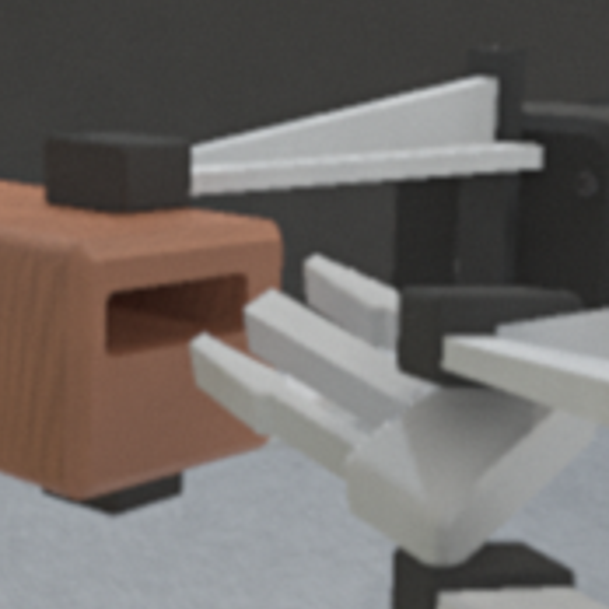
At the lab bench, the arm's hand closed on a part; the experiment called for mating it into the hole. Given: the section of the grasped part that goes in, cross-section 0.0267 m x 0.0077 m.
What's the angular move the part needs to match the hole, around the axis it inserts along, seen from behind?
26.7 degrees clockwise
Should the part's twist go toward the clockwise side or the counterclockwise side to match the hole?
clockwise
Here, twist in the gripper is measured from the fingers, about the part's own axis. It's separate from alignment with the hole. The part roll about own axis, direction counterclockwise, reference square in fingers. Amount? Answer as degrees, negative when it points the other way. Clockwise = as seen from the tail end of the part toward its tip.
31.6
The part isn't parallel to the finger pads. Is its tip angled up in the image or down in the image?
Up
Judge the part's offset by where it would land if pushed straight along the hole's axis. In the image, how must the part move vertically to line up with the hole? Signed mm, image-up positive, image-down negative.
-1.3 mm
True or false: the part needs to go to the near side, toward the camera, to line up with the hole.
True
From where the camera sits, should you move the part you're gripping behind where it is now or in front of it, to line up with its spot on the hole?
In front
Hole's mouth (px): (180, 313)
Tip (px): (258, 319)
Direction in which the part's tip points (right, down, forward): [-0.72, -0.38, 0.58]
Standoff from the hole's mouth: 10.4 mm
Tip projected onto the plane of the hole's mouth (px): (203, 308)
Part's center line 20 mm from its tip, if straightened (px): (374, 342)
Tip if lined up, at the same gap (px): (235, 324)
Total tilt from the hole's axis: 15.6°
